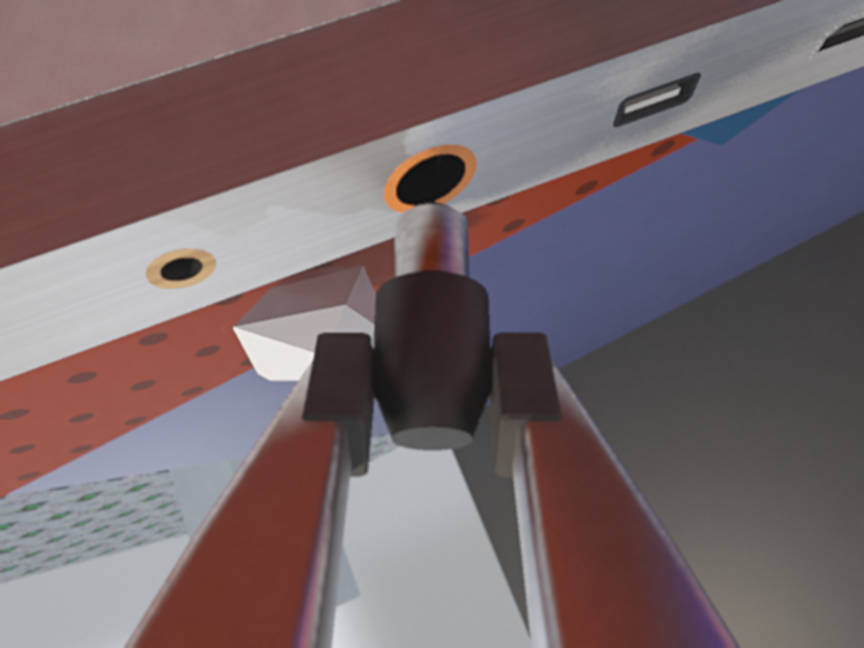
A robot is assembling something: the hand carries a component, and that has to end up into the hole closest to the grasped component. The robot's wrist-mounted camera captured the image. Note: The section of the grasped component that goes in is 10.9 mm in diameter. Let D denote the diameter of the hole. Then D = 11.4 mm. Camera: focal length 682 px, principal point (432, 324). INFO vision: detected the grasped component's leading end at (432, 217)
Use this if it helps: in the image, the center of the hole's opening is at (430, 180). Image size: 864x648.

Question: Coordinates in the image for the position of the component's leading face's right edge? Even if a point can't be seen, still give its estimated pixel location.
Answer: (456, 212)
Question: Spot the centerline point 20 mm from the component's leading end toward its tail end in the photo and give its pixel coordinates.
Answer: (432, 337)
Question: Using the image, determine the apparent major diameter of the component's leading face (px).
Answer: 50
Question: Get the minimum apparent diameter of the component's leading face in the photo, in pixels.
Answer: 29
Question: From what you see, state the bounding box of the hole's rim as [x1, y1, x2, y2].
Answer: [395, 153, 465, 205]
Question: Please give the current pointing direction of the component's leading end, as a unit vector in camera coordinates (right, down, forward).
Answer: [0.00, -0.90, 0.44]
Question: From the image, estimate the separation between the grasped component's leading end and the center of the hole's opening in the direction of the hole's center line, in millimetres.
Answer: 4.2
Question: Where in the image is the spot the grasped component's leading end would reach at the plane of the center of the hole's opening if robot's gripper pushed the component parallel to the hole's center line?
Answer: (421, 195)
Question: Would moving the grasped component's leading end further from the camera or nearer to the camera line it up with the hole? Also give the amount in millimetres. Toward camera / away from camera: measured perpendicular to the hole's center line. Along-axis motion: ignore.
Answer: 2.5 mm nearer
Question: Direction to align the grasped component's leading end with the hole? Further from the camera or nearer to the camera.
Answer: Nearer
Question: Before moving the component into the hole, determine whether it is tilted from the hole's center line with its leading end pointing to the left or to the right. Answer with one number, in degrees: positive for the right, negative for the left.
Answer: 21
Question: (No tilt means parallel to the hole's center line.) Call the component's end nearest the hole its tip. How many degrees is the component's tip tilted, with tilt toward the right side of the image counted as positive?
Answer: 21°
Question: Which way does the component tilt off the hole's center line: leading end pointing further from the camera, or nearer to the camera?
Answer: Further
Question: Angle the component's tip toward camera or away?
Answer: toward
